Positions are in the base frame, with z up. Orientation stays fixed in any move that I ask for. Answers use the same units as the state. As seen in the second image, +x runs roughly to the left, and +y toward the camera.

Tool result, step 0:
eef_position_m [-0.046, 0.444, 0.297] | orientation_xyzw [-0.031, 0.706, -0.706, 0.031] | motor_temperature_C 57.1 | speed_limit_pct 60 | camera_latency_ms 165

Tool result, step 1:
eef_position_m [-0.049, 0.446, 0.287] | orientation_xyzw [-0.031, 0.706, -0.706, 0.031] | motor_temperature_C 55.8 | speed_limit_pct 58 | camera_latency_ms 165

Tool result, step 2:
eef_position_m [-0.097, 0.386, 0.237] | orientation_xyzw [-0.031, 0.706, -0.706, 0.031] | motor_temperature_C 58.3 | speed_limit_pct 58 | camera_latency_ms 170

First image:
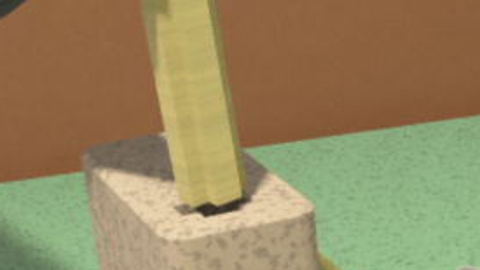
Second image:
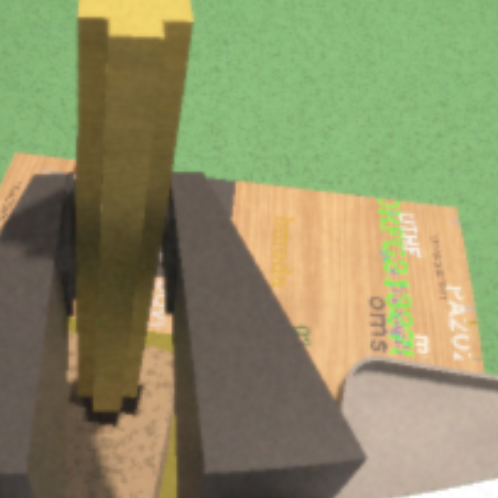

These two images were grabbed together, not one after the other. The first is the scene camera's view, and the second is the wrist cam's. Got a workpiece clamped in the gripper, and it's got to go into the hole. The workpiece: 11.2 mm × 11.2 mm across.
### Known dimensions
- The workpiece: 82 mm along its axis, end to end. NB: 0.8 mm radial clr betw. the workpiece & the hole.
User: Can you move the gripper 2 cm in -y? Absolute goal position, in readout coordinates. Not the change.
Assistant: [-0.097, 0.366, 0.237]

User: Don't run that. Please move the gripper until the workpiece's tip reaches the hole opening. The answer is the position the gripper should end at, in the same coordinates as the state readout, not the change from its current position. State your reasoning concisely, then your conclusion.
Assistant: Now at [-0.097, 0.386, 0.237]
Move by [0.000, 0.001, -0.002]
x: -0.097 + 0.000 = -0.097
y: 0.386 + 0.001 = 0.387
z: 0.237 - 0.002 = 0.235
Answer: [-0.097, 0.387, 0.235]
